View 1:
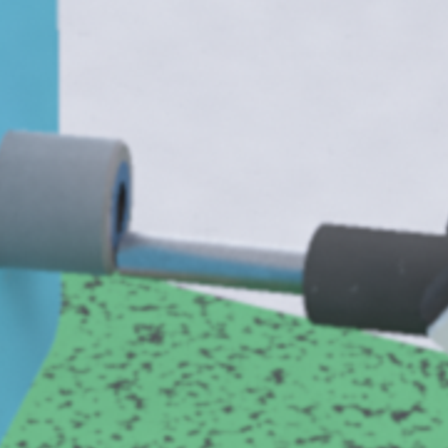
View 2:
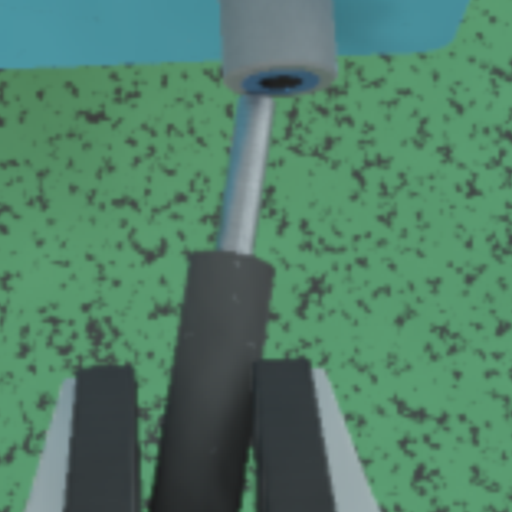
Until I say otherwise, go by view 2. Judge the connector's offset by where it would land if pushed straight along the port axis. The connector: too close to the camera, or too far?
Too far
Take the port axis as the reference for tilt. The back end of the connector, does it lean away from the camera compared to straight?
No
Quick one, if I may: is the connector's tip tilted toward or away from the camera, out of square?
Away
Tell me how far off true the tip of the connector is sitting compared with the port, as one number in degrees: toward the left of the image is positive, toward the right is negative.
-11°
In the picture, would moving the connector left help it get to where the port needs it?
No
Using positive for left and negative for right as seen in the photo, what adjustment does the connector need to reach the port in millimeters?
-2.4 mm
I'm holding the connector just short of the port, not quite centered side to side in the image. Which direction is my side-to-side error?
Leftward.
